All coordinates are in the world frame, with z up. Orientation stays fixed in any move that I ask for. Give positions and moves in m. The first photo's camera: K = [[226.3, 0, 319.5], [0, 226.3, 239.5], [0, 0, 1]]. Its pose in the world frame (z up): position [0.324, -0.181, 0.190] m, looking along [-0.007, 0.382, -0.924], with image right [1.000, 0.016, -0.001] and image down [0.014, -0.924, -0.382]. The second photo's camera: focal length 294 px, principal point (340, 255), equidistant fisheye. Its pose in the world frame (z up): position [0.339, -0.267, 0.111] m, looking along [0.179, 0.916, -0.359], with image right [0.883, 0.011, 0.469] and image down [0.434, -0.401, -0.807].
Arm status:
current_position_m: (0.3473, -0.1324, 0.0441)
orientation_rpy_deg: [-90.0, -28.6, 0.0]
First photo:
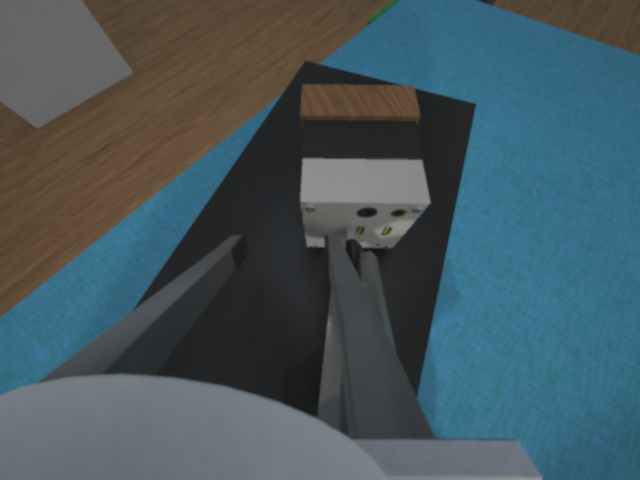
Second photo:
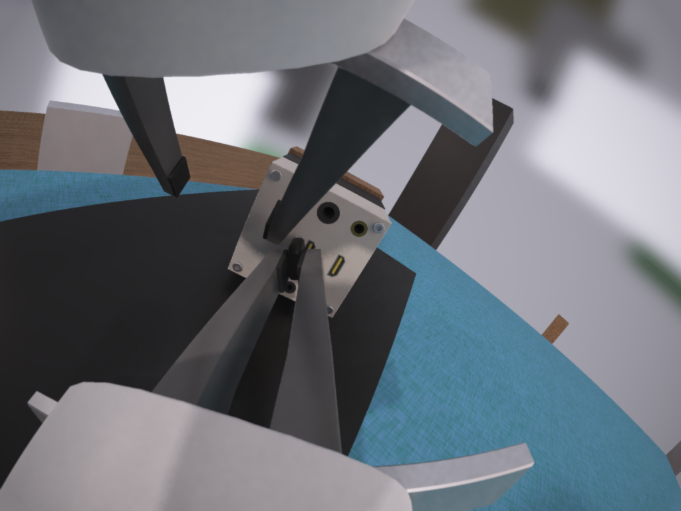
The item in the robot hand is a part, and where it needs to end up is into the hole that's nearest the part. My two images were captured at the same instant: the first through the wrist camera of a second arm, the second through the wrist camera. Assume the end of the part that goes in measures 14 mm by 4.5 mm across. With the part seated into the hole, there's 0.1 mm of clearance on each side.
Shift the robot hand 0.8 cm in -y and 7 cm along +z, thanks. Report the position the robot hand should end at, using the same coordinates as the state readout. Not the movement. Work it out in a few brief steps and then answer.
Now at (0.3473, -0.1324, 0.0441)
Move by (0.0000, -0.0080, 0.0700)
x: 0.3473 + 0.0000 = 0.3473
y: -0.1324 - 0.0080 = -0.1404
z: 0.0441 + 0.0700 = 0.1141
Answer: (0.3473, -0.1404, 0.1141)
